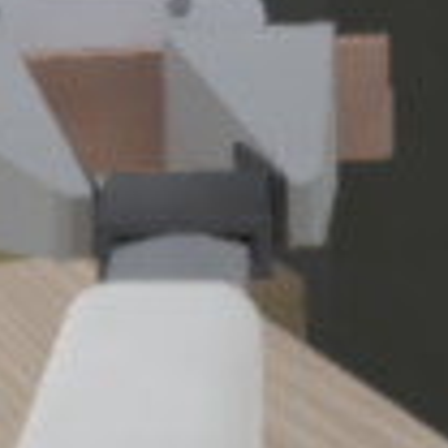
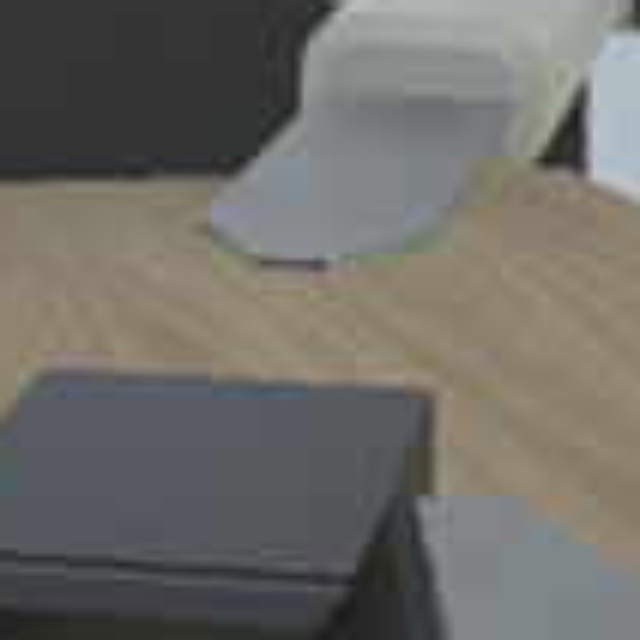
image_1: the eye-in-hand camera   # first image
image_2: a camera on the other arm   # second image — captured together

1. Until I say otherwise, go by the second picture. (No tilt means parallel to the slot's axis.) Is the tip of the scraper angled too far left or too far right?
Too far left
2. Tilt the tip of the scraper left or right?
Right
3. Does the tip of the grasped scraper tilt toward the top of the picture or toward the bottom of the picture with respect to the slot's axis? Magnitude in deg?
0°
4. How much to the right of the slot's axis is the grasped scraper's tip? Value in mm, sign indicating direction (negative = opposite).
-0.3
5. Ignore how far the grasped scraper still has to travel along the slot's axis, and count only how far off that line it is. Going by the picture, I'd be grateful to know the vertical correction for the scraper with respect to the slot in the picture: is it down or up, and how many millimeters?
Down, 5.4 mm
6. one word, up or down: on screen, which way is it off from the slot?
up
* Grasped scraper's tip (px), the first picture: [184, 238]
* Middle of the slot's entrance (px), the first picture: [184, 250]
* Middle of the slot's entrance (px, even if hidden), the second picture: [238, 448]
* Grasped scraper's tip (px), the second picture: [290, 263]
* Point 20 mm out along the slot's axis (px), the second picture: [299, 346]
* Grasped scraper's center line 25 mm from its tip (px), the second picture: [364, 171]
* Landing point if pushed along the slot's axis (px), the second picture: [233, 348]
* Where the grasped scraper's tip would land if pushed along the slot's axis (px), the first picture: [185, 206]
